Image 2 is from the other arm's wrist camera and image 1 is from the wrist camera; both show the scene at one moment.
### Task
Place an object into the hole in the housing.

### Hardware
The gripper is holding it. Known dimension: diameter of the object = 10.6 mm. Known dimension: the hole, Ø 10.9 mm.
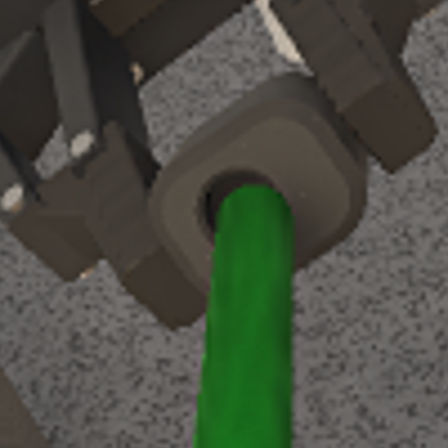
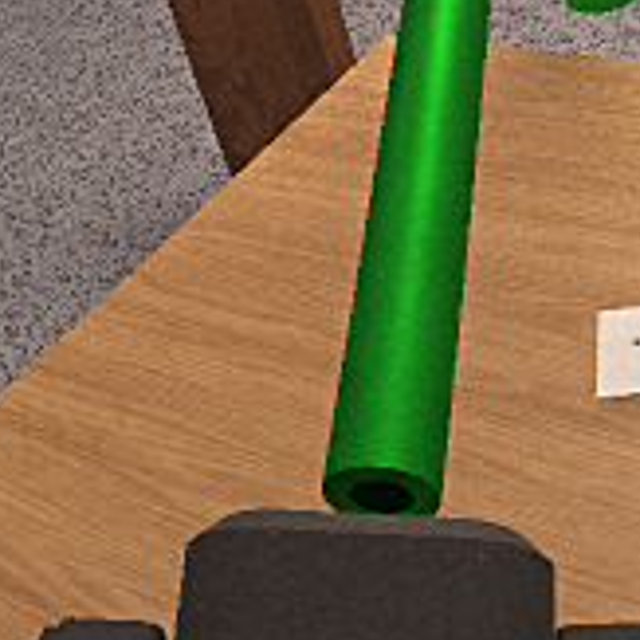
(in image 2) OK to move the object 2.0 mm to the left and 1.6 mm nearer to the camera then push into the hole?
No. That move goes the wrong way. Swing the object's tail end 3° to the left and 9° nearer to the camera, pivoting on its tip. Move the object 2.0 mm to the right and 1.6 mm nearer to the camera. Then slide it straight in.
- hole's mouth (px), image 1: (240, 211)
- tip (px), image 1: (255, 219)
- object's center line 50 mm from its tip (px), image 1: (246, 386)
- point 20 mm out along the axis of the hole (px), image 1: (226, 244)
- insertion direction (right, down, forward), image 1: [0.08, -0.14, 0.99]
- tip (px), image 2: (381, 497)
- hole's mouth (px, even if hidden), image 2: (401, 550)
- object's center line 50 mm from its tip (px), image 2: (433, 102)
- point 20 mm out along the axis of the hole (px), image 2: (414, 342)
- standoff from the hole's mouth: 5.3 mm
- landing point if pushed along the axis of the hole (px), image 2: (376, 554)
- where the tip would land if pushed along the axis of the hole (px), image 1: (258, 211)

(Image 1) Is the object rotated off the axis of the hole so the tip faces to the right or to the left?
left
